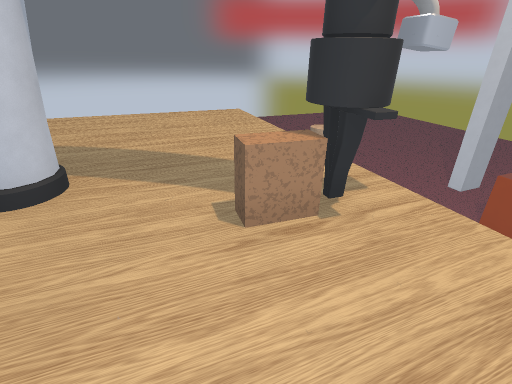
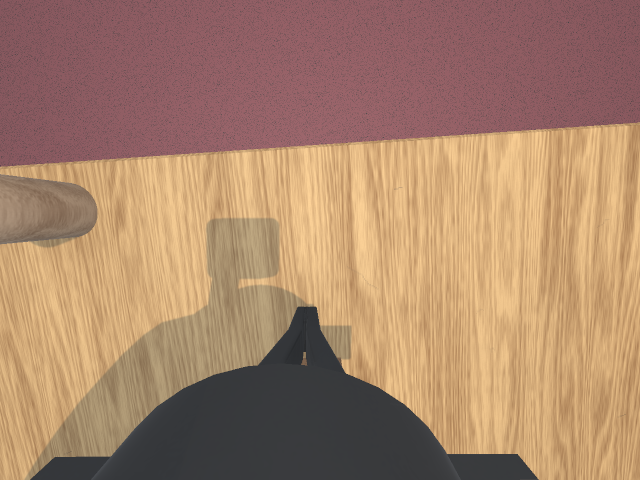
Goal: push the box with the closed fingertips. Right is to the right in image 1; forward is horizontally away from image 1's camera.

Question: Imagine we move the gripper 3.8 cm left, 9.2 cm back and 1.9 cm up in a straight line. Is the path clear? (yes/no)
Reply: no
